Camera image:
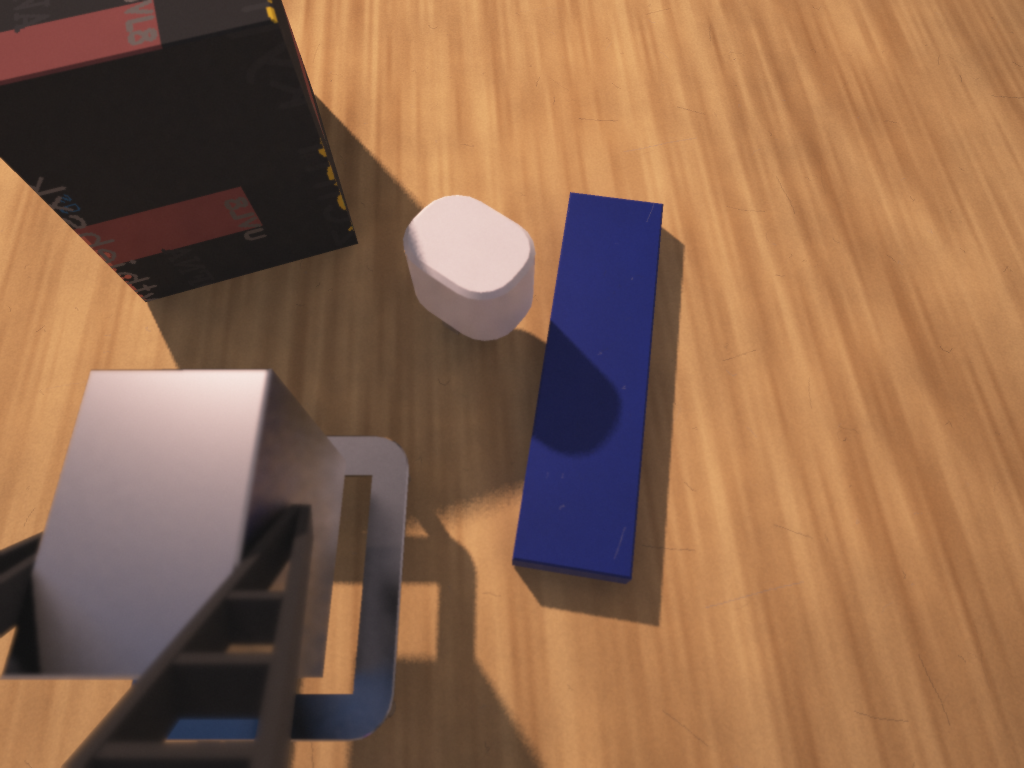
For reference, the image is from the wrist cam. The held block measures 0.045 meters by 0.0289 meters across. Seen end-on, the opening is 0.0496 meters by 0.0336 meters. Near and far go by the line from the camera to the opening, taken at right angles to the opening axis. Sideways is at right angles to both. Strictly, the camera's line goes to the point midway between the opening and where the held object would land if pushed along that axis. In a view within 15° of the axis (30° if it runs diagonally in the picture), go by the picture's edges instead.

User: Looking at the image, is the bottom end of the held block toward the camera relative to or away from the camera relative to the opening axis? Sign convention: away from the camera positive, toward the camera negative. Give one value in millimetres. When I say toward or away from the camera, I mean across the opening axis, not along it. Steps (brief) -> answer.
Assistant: Leading end at (268, 562), opening at (292, 577)
Gap along the axis ≈ 15.1 mm
Pushed straight in, it lands at (290, 572)
Its miss has a component of 3.4 px away from the camera
Scale that way ≈ 4.06 px/mm
Offset = 3.4 / 4.06 = 0.8 mm
So: 0.8
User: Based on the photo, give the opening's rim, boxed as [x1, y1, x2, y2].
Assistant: [200, 475, 372, 694]
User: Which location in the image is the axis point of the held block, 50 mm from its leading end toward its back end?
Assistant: (147, 508)
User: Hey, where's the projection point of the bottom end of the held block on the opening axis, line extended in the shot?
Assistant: (269, 568)
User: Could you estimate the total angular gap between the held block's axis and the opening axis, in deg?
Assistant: 0°
